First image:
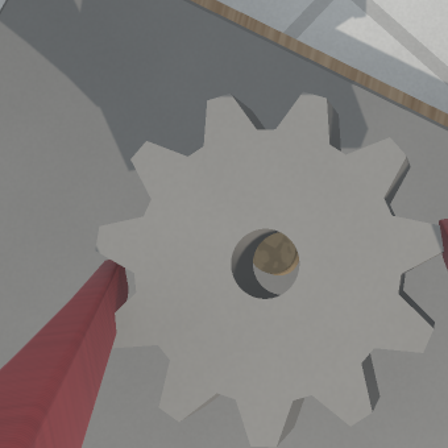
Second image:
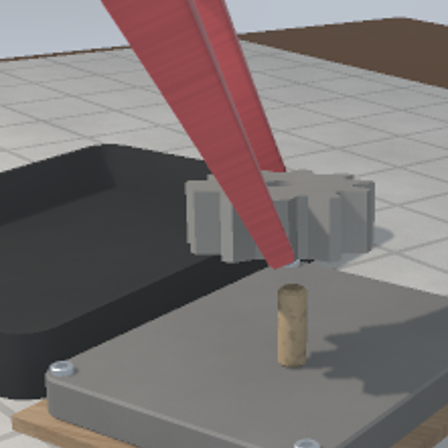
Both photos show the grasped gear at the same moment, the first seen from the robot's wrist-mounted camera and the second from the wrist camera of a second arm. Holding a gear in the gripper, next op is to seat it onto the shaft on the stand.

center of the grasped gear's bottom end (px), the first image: [283, 263]
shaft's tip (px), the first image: [271, 249]
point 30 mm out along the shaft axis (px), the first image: [258, 240]
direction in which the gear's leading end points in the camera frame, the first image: [0.14, 0.13, 0.98]
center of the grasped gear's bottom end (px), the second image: [281, 244]
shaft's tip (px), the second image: [292, 287]
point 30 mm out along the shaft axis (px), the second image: [293, 184]
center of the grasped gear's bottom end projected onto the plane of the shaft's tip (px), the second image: [281, 290]
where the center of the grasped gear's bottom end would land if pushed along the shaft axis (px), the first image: [287, 265]

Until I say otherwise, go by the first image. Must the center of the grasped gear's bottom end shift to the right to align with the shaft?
no

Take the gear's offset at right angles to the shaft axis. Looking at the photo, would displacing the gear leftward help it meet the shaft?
Yes

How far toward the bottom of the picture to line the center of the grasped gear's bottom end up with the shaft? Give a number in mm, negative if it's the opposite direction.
-3

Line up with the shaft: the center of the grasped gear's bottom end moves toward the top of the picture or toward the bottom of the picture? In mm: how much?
3 mm up

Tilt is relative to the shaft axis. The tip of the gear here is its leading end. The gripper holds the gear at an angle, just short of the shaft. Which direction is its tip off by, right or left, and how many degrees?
Right, 6 degrees

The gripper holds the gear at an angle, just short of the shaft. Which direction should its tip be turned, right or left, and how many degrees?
Left, 6 degrees

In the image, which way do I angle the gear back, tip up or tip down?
Tip down

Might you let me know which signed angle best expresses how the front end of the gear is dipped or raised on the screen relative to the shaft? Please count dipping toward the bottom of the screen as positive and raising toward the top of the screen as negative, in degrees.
-2°

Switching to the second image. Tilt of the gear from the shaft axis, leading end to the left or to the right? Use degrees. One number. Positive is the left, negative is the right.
-1

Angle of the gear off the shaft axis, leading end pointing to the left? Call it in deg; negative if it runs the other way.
-1
